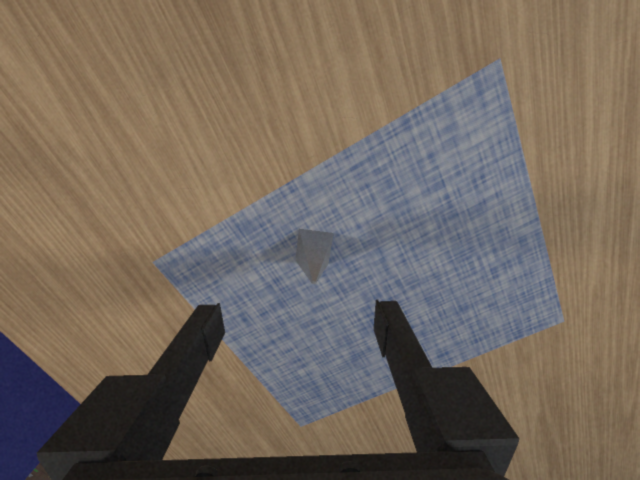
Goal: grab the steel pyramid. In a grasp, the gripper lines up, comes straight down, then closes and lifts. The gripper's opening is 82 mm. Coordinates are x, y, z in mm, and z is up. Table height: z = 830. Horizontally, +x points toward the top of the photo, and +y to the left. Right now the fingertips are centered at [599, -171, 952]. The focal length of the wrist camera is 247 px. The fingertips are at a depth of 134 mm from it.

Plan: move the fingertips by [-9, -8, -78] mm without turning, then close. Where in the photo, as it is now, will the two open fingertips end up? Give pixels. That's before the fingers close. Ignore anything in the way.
[266, 266] and [362, 264]

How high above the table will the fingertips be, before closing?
44 mm

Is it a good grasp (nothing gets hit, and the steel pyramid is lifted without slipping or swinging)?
Yes
